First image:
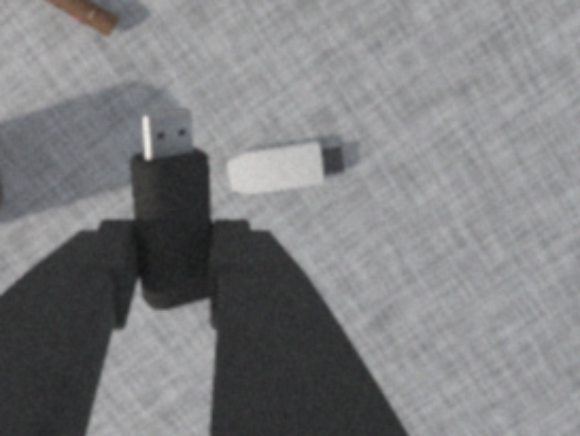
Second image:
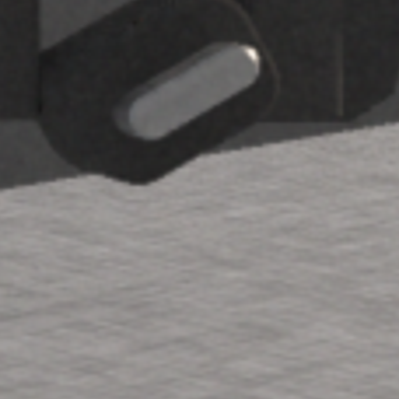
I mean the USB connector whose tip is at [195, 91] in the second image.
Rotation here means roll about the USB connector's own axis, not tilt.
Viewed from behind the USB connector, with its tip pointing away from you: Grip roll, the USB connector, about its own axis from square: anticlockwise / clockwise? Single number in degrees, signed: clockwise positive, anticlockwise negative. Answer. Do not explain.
30.2
